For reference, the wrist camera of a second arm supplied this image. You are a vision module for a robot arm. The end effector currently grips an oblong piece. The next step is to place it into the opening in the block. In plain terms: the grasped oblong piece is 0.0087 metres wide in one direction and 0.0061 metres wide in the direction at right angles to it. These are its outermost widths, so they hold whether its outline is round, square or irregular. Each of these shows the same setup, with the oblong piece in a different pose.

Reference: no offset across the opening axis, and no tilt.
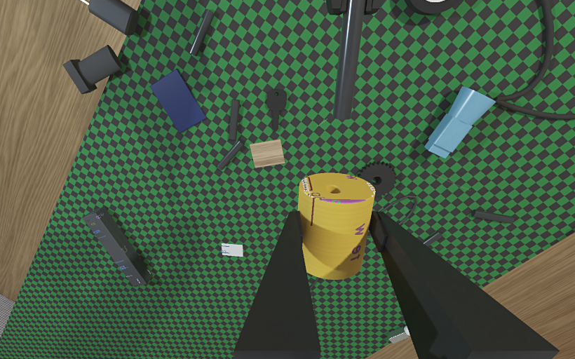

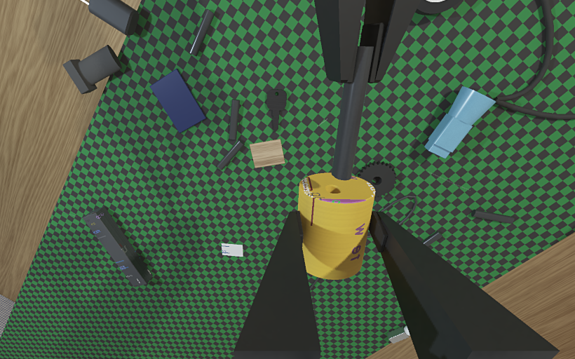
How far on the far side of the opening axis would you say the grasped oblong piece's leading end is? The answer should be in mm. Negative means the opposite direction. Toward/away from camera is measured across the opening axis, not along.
-8.4

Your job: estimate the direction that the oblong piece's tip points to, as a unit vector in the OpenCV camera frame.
[-0.03, 0.89, 0.46]

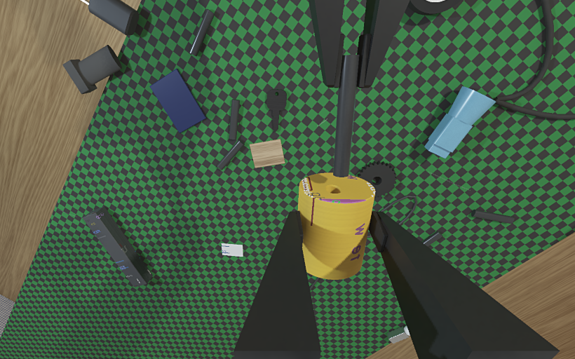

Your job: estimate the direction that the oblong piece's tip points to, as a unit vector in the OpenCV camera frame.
[0.03, 0.91, 0.42]

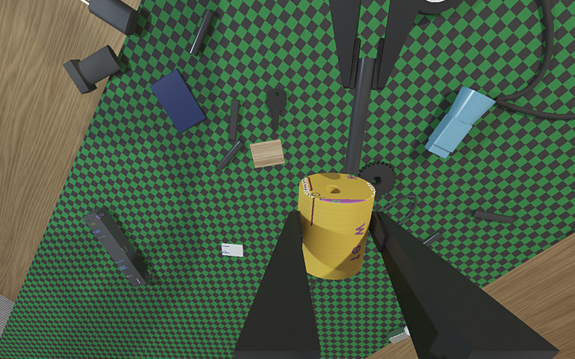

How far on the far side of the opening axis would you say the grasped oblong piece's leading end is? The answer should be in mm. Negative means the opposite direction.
+8.0

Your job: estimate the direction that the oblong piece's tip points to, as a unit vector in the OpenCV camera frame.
[-0.01, 0.89, 0.45]

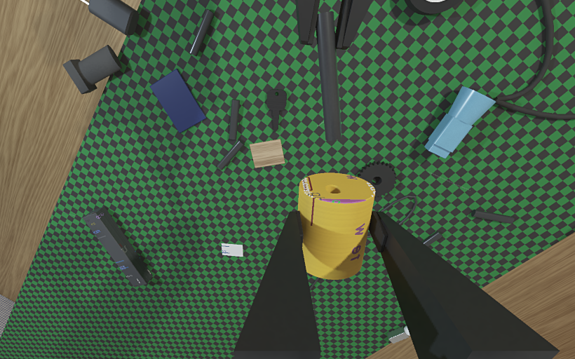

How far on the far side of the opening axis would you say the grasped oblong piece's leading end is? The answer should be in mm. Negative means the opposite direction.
+5.5

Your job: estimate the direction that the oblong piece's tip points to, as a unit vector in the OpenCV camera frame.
[0.17, 0.89, 0.43]

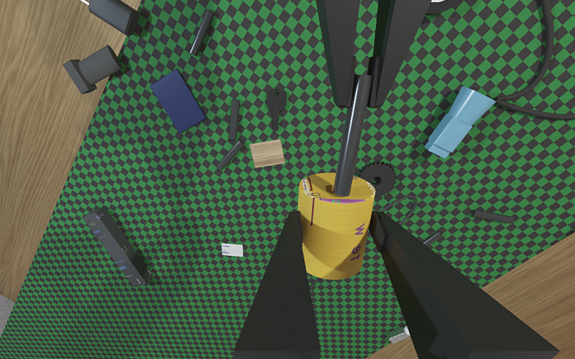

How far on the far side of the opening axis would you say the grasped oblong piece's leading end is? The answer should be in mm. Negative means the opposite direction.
-5.0

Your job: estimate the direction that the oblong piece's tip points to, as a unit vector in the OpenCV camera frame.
[-0.10, 0.94, 0.32]
